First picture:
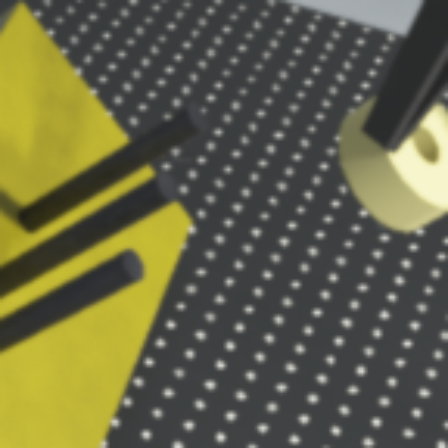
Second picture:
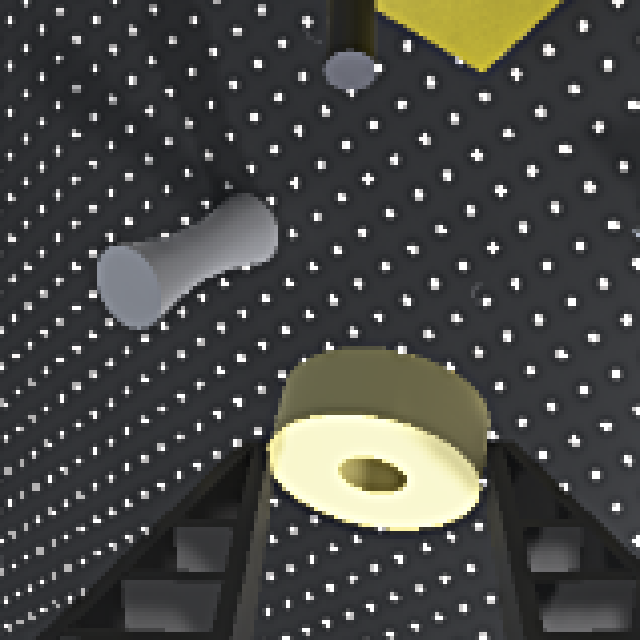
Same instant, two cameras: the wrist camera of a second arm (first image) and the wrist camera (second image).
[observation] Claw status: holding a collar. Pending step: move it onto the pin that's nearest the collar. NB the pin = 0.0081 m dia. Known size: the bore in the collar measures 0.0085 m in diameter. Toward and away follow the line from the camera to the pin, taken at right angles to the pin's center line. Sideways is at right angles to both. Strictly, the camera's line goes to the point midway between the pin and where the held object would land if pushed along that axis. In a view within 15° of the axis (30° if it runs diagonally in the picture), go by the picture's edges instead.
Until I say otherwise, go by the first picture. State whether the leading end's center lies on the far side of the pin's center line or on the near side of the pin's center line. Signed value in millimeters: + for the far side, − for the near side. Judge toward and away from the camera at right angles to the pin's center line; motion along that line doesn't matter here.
2
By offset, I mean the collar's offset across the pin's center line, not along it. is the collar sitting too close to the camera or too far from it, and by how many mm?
too far from the camera, 2 mm
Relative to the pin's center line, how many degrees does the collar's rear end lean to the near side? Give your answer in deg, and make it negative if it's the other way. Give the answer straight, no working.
9
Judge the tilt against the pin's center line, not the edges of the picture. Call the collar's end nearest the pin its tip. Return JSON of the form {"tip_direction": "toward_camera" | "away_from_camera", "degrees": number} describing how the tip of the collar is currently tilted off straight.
{"tip_direction": "away_from_camera", "degrees": 9}
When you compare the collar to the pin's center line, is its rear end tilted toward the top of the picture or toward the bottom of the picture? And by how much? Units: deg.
up, 5 degrees
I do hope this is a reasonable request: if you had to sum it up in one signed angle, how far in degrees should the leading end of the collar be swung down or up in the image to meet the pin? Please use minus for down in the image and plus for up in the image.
+5°
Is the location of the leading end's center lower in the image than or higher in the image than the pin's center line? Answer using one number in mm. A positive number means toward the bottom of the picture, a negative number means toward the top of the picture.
7
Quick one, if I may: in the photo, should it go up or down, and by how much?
Up, 7 mm
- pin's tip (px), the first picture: (133, 264)
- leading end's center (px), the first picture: (384, 170)
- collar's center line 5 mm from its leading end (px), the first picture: (404, 157)
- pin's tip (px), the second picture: (350, 71)
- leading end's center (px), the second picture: (386, 409)
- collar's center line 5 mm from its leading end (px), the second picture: (379, 442)
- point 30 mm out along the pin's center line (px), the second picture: (347, 216)
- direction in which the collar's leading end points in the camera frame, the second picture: [0.18, -0.70, 0.69]
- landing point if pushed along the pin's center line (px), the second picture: (385, 94)
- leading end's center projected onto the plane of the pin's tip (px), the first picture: (151, 289)
